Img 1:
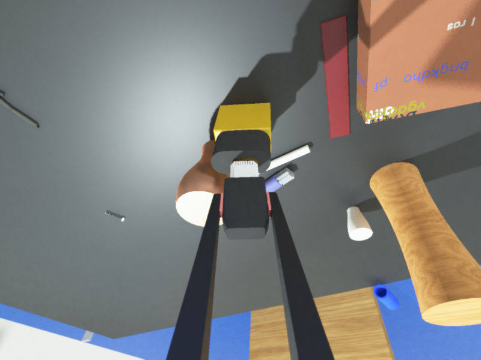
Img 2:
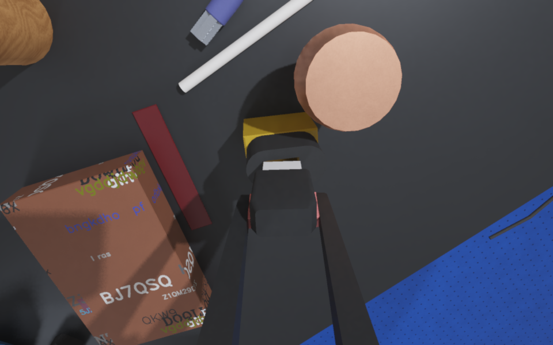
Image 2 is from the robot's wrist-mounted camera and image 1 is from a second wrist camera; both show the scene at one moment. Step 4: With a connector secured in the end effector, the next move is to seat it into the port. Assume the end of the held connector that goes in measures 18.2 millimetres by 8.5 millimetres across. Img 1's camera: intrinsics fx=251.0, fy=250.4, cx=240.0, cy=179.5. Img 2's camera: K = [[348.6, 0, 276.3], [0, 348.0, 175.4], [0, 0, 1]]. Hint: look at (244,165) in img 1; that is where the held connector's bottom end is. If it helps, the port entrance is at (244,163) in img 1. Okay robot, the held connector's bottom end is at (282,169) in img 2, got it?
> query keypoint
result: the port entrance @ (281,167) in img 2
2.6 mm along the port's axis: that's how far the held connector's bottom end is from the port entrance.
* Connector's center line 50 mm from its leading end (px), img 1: (245,227)
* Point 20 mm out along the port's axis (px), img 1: (242,183)
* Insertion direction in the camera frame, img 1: [0.07, -0.69, 0.72]
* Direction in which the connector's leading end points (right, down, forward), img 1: [-0.01, -0.71, 0.70]
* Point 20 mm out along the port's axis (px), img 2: (285,184)
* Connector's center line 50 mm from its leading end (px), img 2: (283,217)
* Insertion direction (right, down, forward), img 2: [-0.08, -0.40, 0.91]
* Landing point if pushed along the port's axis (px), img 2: (281,167)
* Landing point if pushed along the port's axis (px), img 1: (244,163)
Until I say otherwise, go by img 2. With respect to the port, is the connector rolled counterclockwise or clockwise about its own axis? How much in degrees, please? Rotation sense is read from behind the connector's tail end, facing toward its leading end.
Clockwise, 4°
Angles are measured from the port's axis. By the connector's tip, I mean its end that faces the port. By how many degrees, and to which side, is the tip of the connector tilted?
4° to the right
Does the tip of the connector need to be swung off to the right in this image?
No.
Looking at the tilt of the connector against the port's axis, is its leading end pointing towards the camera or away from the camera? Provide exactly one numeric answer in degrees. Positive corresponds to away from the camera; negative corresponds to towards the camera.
3
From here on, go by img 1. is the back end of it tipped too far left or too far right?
right
